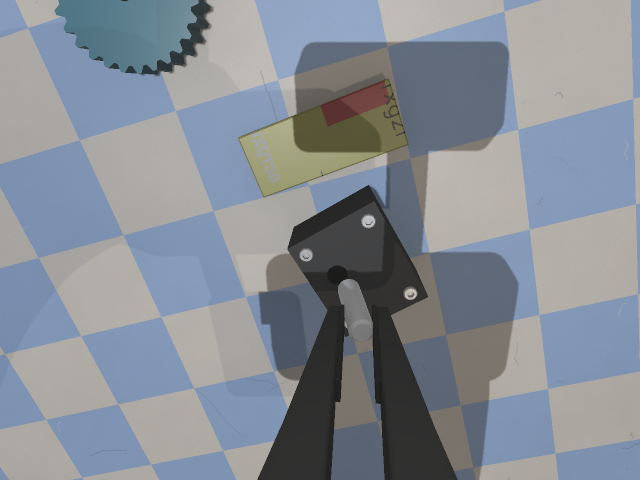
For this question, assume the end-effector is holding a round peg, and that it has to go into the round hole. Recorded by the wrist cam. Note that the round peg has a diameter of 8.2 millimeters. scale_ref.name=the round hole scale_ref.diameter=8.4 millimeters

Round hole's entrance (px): x=337, y=275
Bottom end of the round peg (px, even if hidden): x=348, y=287
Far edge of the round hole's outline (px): x=337, y=284
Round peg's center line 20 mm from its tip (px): x=356, y=314
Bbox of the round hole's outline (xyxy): [327, 265, 348, 284]
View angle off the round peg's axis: 28°
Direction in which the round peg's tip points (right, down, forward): [-0.08, -0.34, 0.94]
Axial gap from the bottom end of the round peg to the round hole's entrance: 10.1 mm
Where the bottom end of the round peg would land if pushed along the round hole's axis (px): x=347, y=276

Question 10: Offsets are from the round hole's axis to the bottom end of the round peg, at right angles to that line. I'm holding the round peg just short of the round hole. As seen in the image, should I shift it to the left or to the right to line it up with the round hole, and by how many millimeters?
To the left, 4.0 mm

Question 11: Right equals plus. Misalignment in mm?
4.0 mm

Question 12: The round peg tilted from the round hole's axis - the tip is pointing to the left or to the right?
Left

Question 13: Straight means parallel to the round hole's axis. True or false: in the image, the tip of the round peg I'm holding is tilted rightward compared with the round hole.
False
